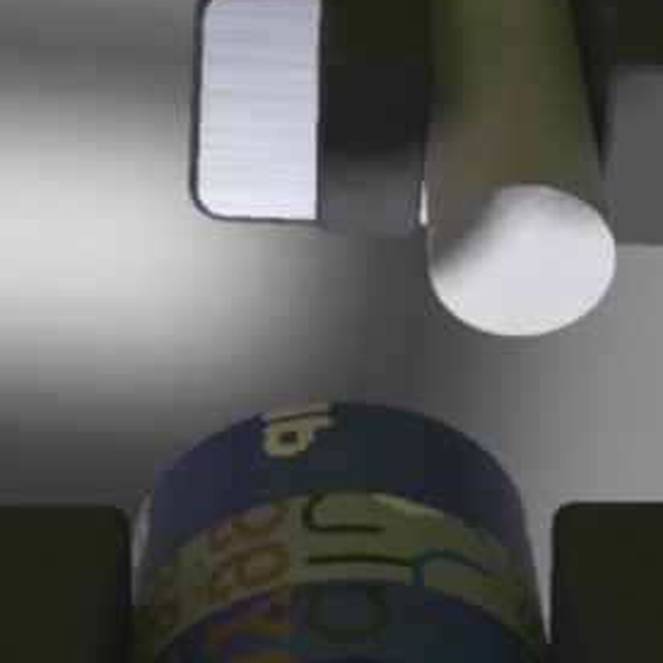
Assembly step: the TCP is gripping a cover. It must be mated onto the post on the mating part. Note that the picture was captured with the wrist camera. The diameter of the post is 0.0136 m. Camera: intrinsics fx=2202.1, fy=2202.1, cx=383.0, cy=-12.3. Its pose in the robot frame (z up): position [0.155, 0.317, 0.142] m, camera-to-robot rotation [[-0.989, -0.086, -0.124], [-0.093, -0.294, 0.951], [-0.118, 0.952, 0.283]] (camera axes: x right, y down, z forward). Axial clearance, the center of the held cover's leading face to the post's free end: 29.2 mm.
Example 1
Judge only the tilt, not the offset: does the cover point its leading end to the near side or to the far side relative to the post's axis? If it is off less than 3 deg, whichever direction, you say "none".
none
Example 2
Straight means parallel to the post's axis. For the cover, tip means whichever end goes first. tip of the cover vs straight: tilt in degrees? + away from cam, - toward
-2°
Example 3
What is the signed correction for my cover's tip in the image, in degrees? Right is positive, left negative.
2°
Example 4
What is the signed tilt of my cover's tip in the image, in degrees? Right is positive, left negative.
-2°
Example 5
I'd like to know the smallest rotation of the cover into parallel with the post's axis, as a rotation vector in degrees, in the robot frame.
[1, 1, 3]
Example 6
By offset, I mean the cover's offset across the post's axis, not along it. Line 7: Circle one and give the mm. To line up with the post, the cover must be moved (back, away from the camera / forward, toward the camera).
Back, away from the camera, 1 mm
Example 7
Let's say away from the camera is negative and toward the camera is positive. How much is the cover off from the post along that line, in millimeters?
+1 mm
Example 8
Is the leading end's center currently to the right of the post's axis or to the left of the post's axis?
left
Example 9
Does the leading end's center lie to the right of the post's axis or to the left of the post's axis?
left
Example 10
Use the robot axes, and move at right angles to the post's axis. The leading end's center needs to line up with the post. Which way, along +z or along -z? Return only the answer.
-z
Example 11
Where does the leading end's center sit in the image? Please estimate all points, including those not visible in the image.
(332, 547)
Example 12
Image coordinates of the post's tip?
(522, 262)
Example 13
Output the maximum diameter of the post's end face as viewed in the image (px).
186 px
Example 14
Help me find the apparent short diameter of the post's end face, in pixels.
148 px
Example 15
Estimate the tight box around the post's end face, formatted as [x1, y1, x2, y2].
[429, 186, 615, 335]
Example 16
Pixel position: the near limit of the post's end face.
(519, 185)
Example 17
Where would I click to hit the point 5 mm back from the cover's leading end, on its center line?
(335, 609)
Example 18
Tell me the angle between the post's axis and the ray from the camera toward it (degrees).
37 deg
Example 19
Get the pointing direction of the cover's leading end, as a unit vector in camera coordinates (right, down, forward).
[-0.06, -0.52, 0.85]
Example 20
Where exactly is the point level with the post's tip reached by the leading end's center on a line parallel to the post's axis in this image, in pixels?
(333, 258)
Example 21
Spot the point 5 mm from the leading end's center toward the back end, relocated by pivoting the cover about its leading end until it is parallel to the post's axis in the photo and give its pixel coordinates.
(332, 608)
